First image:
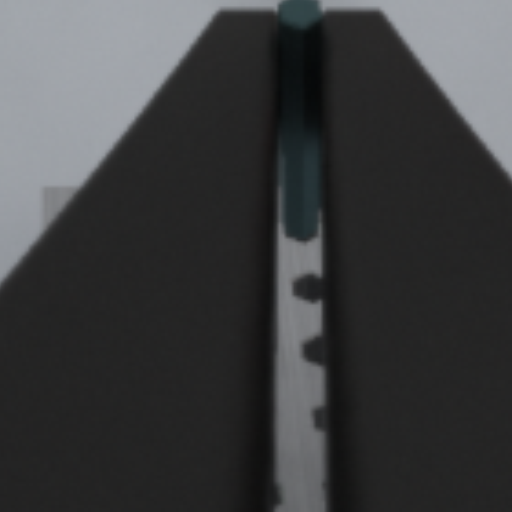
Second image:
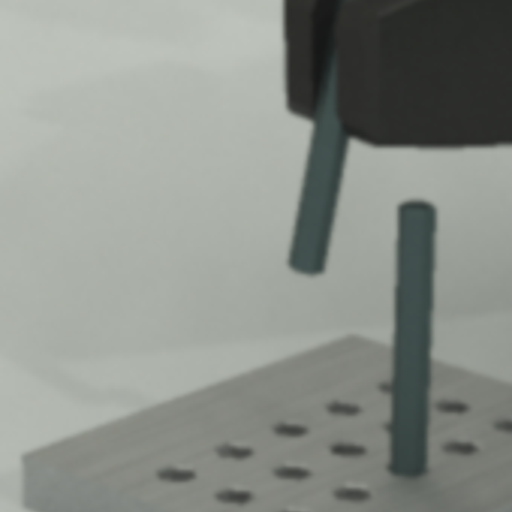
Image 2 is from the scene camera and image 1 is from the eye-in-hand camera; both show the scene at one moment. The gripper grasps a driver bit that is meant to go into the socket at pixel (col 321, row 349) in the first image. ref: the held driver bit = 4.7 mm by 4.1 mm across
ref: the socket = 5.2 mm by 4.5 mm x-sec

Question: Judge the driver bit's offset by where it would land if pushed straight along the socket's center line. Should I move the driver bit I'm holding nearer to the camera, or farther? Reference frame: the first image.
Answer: I should move it nearer.

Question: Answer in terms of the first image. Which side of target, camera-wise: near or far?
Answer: Far.

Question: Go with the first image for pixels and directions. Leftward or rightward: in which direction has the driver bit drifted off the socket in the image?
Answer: Leftward

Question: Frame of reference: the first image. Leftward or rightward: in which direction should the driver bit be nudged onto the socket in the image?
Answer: Rightward

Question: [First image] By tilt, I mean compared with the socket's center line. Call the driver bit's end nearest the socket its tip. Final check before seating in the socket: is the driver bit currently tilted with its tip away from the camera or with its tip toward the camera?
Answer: It is tilted with its tip 10° away from the camera.

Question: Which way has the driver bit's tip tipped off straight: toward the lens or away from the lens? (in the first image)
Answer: Away from the lens, by 10°.

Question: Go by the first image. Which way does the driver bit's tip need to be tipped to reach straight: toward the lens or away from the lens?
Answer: Toward the lens, by 10°.

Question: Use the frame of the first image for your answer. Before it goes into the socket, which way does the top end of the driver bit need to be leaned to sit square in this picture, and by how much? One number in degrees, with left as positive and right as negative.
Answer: -3°

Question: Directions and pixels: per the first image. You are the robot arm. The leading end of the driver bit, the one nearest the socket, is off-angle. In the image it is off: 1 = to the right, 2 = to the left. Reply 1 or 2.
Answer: 1

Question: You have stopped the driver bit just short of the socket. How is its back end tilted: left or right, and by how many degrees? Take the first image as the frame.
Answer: Left, 3°
